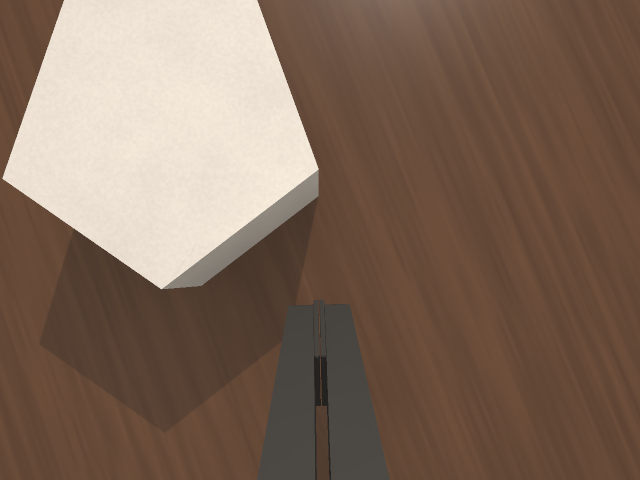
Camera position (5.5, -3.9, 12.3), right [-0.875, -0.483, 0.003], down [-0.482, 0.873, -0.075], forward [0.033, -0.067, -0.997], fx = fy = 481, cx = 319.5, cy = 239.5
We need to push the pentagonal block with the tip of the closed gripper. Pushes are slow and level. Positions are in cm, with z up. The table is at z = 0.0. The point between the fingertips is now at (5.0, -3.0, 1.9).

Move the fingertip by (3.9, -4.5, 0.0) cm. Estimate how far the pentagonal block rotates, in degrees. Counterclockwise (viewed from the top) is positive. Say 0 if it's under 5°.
47

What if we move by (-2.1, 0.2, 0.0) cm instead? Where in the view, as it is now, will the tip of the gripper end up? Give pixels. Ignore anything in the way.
(403, 382)
